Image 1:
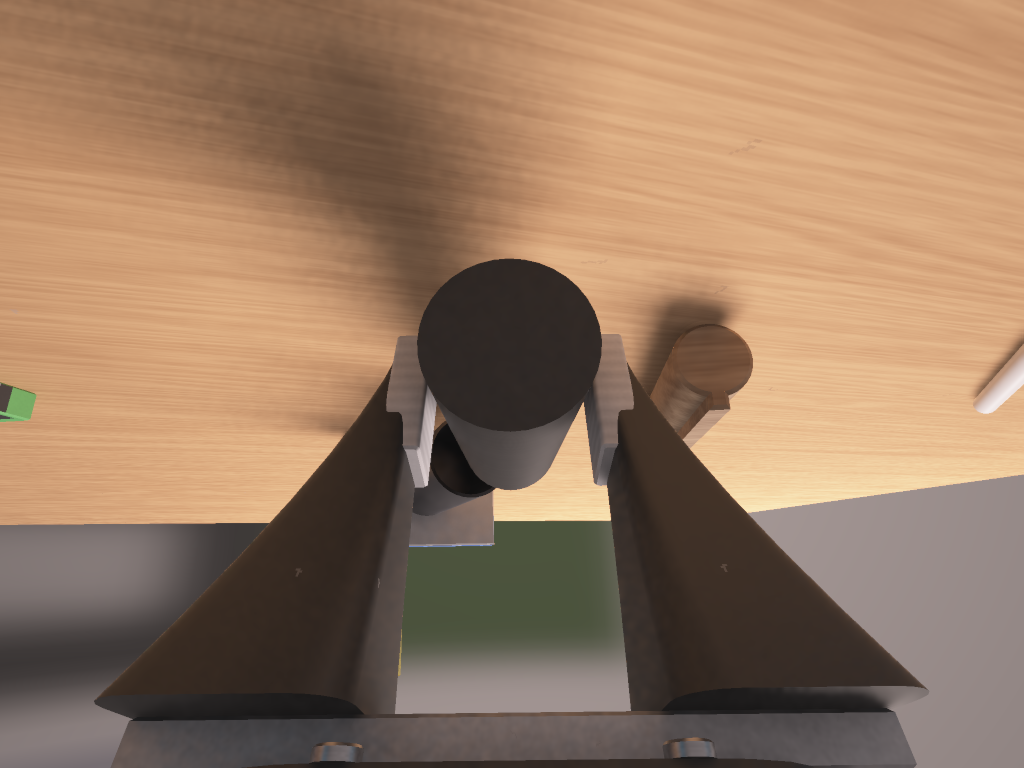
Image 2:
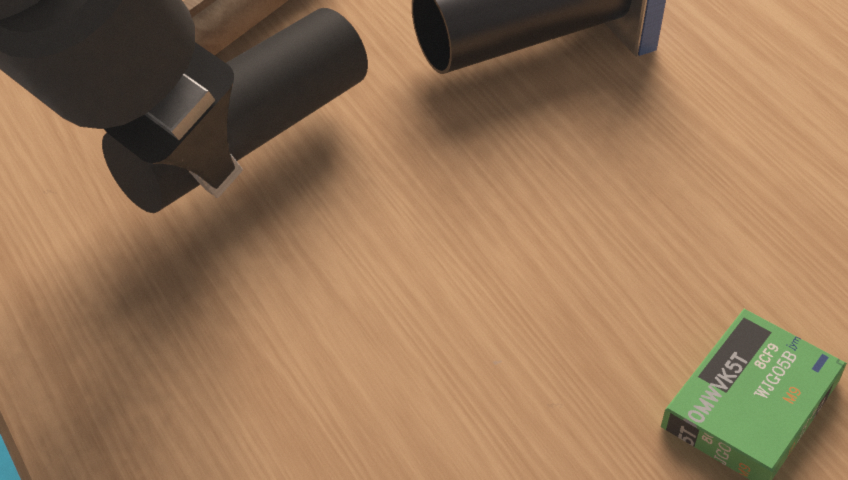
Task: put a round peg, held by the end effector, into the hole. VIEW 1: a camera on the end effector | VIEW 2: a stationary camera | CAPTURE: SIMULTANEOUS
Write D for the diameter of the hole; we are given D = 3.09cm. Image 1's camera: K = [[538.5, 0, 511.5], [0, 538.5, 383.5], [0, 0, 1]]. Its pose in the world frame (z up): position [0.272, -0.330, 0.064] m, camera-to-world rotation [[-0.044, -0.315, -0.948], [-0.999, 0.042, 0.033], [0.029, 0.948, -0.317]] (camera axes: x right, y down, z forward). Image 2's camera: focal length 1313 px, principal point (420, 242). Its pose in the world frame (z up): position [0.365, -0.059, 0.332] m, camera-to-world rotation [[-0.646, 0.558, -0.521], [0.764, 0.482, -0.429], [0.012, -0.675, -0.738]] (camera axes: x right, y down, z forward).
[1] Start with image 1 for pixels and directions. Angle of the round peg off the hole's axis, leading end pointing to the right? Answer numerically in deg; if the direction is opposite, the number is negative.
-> 20.7
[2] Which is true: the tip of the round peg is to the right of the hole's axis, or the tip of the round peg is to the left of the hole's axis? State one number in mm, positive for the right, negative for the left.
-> 3
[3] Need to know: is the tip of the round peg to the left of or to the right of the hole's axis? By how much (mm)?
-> 3 mm right
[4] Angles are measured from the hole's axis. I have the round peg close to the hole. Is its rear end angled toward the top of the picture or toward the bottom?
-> Bottom
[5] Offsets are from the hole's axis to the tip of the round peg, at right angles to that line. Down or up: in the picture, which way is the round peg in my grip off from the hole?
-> down
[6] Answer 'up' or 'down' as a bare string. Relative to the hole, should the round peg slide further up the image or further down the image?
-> up
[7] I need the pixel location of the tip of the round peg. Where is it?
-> (510, 443)
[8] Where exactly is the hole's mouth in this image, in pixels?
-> (470, 454)
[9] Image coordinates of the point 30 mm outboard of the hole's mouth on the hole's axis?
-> (495, 438)
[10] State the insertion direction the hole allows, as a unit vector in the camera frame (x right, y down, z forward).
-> [-0.35, 0.31, 0.88]
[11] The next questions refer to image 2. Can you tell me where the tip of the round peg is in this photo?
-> (338, 46)
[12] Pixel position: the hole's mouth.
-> (431, 31)
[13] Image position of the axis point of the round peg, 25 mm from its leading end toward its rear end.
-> (288, 77)
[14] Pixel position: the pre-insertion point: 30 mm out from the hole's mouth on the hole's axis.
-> (358, 53)
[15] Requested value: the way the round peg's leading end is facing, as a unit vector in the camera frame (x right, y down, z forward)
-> [0.68, -0.51, 0.53]
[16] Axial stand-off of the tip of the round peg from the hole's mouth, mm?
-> 37 mm
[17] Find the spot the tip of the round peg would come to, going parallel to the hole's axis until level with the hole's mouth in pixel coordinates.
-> (427, 19)
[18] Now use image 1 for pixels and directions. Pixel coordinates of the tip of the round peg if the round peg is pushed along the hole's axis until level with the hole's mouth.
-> (477, 463)
